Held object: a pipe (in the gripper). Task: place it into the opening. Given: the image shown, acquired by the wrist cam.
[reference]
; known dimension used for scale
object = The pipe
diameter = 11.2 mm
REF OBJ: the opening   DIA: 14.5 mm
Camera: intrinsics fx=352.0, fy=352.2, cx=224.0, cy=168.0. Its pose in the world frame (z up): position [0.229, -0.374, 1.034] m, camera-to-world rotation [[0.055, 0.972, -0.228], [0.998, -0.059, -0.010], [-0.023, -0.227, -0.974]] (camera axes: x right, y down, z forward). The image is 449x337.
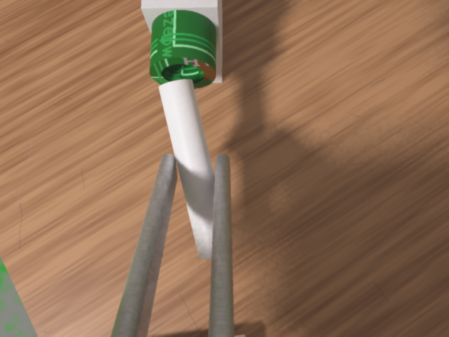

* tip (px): [175, 84]
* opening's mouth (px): [183, 75]
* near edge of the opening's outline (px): [183, 64]
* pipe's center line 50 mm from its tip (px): [209, 231]
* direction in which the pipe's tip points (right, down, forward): [-0.22, -0.97, -0.07]
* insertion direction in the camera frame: [0.00, -0.97, 0.23]
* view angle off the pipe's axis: 79.4°
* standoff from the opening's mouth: 4.7 mm
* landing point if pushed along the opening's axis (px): [176, 71]
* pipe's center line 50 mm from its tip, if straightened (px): [170, 240]
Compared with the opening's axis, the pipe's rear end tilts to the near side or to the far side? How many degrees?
far side, 15.5°
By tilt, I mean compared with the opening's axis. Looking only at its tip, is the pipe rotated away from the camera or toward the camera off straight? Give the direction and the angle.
Toward the camera, 15.5°
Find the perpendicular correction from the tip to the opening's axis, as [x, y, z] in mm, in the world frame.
[0.1, 1.9, -2.8]
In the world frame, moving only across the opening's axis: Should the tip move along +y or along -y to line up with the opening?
+y
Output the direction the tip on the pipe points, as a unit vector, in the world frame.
[-0.94, -0.16, 0.30]
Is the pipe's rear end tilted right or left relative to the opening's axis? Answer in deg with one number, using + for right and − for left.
+15.0
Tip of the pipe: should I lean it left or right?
Right.
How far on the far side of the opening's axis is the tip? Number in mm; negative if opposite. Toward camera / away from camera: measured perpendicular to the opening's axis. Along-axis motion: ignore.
-2.4
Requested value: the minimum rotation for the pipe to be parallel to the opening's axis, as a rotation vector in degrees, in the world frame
[-1, -17, -13]
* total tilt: 21.4°
